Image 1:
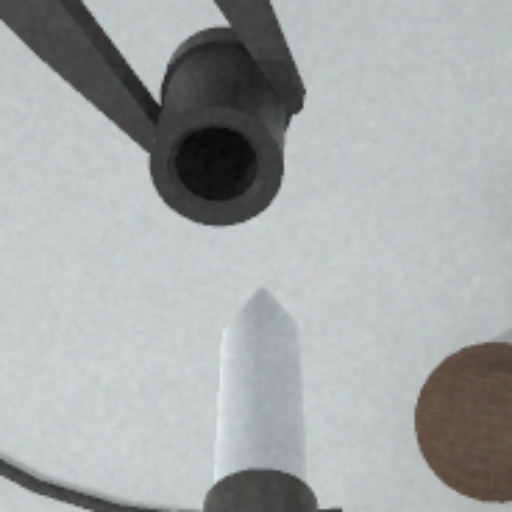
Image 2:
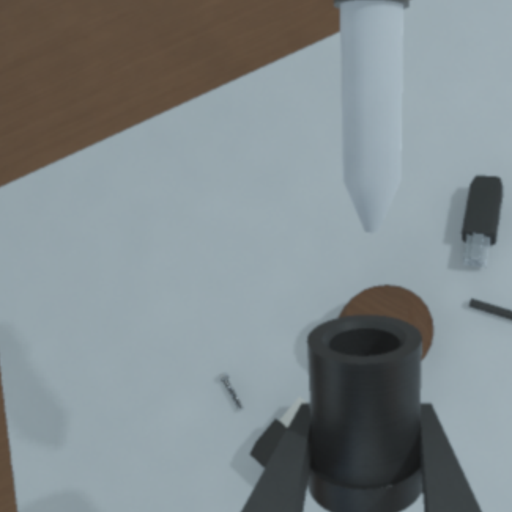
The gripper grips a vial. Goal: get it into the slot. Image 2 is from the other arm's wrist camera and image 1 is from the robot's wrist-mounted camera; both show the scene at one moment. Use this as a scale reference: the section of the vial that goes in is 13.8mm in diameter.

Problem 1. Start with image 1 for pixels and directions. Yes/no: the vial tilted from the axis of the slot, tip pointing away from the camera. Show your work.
If it were straight, the vial would be seen about 35° from end-on
It's seen about 38° from end-on
Its back end leans 38 - 35 = 3° away from the camera, so its tip points towards the camera
Final answer: no
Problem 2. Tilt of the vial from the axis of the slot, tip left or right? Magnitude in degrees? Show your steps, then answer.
Tip at (262, 295)
30 mm back along its center line: (261, 410)
If it were straight, that would be at (255, 402)
The difference has a component of 6.9 px right
At about 6.28 px/mm, that's 6.9 / 6.28 = 1.1 mm
Its back end leans asin(1.1 / 30) = 2° that way, so its tip points left
Final answer: left, 2 deg
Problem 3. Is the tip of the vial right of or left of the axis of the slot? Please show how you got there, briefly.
Tip at (262, 295), slot at (216, 168)
Gap along the axis ≈ 19.4 mm
Pushed straight in, it lands at (265, 239)
Its miss has a component of 56.8 px right
Scale that way ≈ 5.16 px/mm
Offset = 56.8 / 5.16 = 11.0 mm
Final answer: right
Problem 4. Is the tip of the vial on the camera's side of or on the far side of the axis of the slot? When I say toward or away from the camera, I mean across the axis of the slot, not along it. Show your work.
Image 1: tip at (262, 295), slot at (216, 168)
Image 2: tip at (371, 231), slot at (364, 337)
Let g be the gap along the axis, d the offset away from image 1's camera, and s the offset to the right in image 1
s ≈ 11.0 mm
In image 1 it looks 21.4 mm out along the axis: 0.47 g + 0.88 d - 0.05 s = 21.4
In image 2 it looks 25.3 mm out along the axis: 0.9 g + 0.31 d + 0.29 s = 25.3
Solving: g = 19.6 mm, d = 14.5 mm
Final answer: far side
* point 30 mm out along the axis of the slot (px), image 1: (203, 252)
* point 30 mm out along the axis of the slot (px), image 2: (363, 204)
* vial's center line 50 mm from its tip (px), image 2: (371, 6)
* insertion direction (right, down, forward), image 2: [0.00, 0.95, 0.33]
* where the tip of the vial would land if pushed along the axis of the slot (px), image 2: (372, 306)
